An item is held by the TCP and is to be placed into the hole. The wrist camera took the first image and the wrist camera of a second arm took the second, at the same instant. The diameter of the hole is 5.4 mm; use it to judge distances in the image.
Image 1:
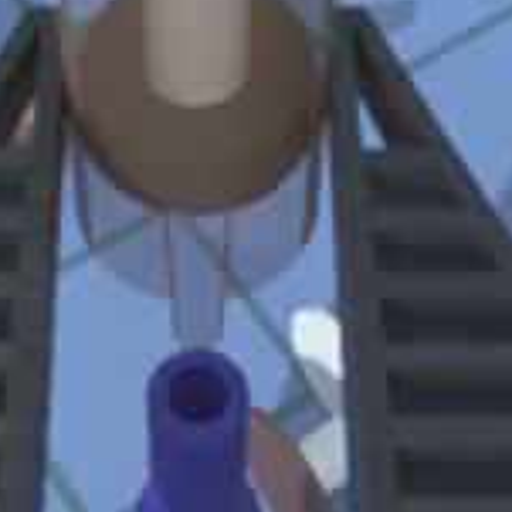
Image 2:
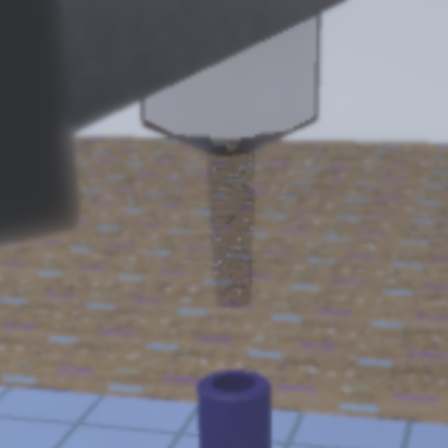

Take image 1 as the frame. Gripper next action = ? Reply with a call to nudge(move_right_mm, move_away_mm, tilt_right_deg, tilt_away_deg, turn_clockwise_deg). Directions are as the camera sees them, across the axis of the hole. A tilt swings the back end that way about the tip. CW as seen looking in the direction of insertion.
nudge(0.0, -0.1, 0, 0, 0)
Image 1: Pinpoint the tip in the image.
x=197, y=331
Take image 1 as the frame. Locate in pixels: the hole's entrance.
x=197, y=393
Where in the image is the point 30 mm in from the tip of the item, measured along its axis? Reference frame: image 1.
x=196, y=100
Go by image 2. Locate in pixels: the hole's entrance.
x=233, y=382
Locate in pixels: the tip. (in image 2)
x=233, y=302
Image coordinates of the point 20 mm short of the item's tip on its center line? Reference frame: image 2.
x=229, y=109
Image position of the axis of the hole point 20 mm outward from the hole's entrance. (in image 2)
x=230, y=206
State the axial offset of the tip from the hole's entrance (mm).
9.6 mm
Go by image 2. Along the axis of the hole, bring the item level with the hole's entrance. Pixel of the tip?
x=234, y=382
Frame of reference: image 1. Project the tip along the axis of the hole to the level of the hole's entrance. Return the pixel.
x=197, y=392
